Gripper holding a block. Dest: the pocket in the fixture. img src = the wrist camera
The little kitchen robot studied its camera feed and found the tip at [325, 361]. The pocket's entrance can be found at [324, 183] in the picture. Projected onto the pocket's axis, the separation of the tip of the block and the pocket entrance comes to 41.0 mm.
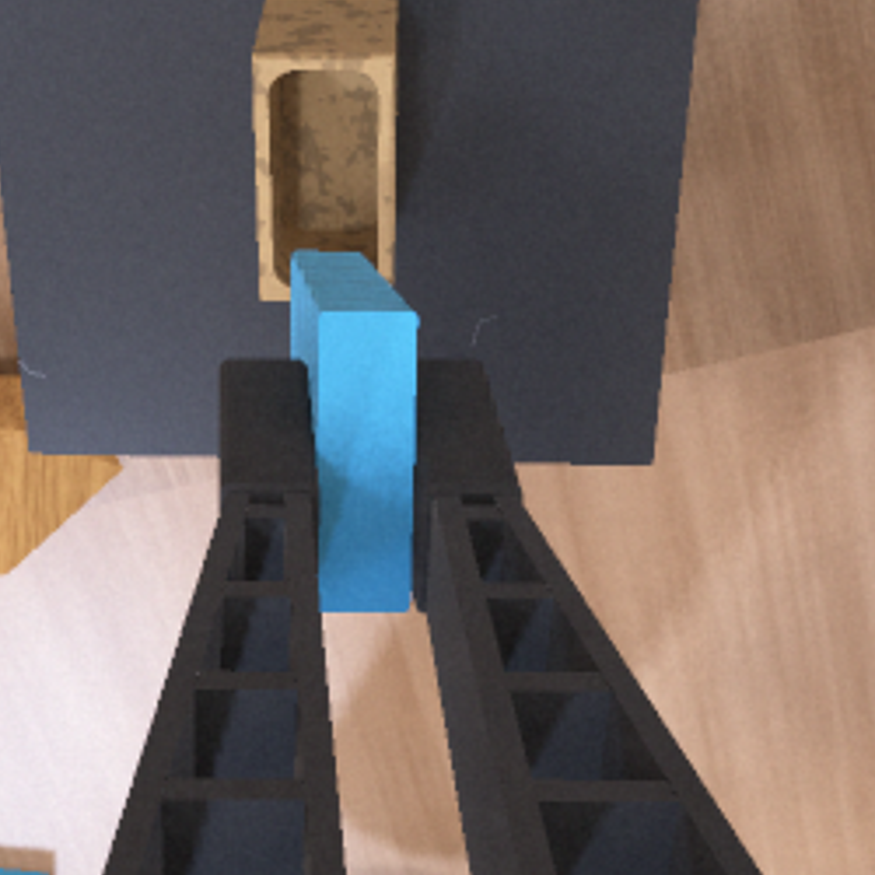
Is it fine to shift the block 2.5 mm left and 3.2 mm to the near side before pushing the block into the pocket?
No. Tilt the block's back end 4° left and 22° to the far side, pivoting on its tip. Then make that move, and slide it straight in.
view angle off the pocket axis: 24°
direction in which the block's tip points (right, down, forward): [0.00, -0.17, 0.98]
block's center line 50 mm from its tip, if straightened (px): [296, 640]
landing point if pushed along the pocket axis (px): [340, 208]
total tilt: 22°
